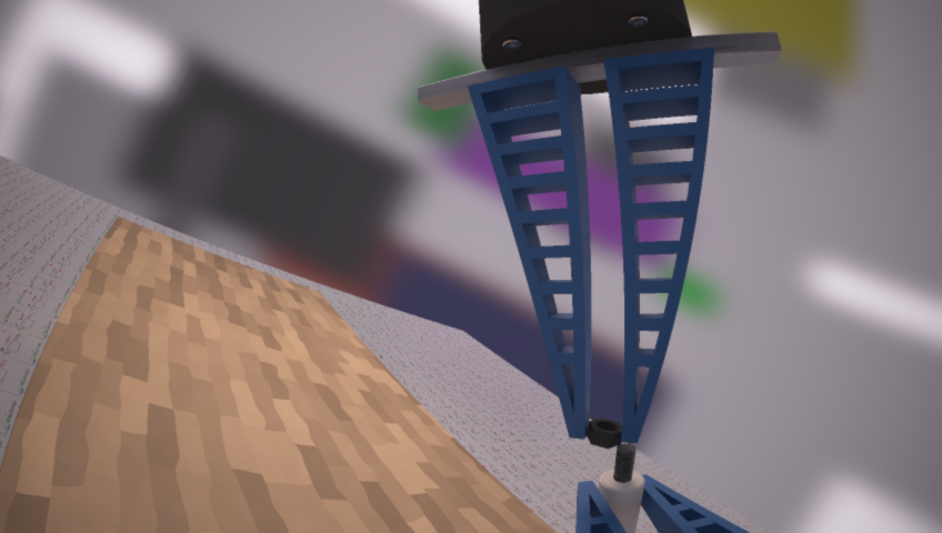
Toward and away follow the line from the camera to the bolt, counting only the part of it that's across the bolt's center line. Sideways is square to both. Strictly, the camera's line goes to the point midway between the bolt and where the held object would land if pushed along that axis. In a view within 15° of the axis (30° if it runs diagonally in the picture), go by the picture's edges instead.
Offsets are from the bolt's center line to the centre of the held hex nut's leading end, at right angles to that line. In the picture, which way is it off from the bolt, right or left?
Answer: left

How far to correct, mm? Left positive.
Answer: -7 mm

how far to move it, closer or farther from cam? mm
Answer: closer, 2 mm

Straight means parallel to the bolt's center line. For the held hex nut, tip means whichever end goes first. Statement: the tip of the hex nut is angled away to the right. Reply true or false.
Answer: false
